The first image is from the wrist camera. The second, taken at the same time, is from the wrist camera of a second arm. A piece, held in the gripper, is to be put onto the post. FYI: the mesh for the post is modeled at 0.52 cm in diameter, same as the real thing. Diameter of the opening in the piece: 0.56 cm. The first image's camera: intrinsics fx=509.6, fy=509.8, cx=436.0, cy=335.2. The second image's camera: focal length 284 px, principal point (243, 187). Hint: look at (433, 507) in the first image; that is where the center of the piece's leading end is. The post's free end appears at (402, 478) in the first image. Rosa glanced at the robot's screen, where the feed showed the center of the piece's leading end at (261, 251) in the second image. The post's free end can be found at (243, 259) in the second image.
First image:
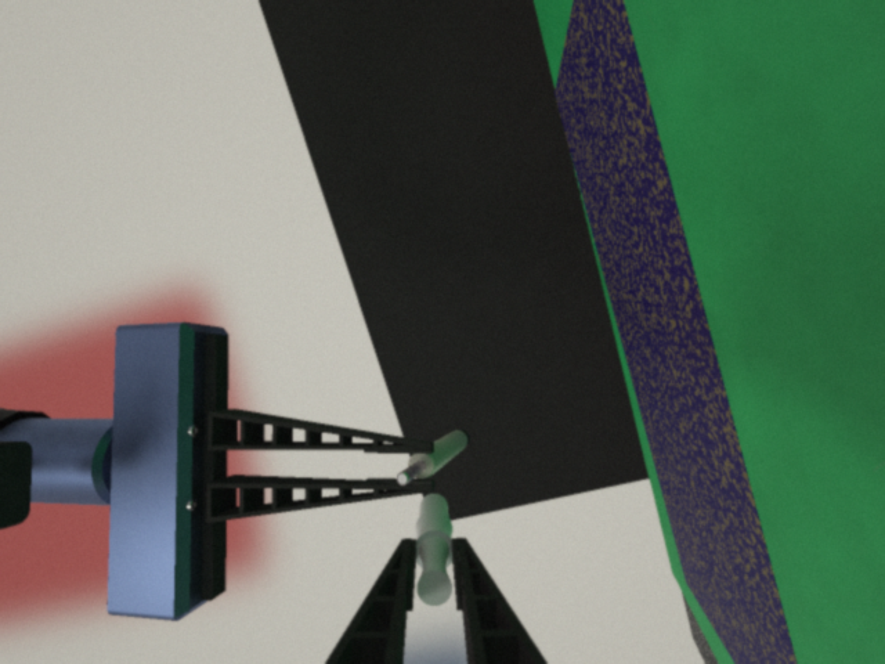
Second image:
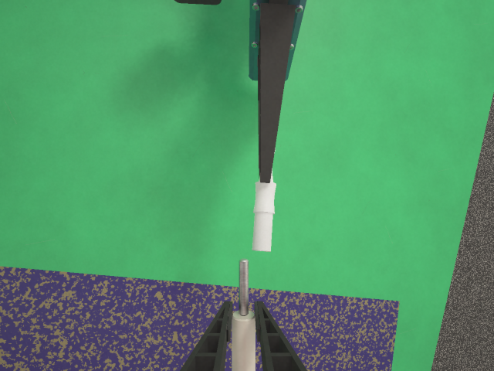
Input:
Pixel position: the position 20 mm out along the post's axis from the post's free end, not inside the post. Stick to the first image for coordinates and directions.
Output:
(386, 489)
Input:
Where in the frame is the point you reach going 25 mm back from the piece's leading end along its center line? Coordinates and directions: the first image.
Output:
(434, 532)
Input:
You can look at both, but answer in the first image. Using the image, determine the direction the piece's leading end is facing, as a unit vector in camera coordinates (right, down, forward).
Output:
[-0.01, 0.00, 1.00]
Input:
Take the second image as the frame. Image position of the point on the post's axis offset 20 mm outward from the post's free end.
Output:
(243, 221)
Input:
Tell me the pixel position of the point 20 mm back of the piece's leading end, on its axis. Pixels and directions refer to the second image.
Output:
(263, 216)
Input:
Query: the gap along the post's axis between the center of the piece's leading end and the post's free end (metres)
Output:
0.0014
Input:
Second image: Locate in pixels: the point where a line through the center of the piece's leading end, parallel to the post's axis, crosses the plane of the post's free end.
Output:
(261, 253)
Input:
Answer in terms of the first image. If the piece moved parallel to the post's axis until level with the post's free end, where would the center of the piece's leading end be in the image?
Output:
(434, 506)
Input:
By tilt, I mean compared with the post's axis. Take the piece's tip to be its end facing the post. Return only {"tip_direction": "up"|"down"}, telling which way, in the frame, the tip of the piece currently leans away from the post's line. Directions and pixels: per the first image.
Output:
{"tip_direction": "up"}
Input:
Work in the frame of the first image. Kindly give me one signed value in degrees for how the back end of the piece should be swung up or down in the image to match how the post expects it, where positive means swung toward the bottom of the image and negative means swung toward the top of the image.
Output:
-4°
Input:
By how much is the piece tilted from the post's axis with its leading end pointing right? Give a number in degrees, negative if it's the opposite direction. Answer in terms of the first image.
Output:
-13
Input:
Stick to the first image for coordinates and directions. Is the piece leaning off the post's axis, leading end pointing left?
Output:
yes
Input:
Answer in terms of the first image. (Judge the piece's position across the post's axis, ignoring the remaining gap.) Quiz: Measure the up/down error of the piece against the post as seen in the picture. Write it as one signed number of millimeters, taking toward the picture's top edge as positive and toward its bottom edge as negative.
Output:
-10.0 mm
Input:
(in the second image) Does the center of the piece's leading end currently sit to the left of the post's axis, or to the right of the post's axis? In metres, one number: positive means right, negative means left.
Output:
0.0098
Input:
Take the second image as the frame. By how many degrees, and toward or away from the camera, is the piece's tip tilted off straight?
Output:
13 degrees, toward the camera.
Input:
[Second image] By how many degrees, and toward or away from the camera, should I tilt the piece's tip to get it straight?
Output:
13 degrees, away from the camera.
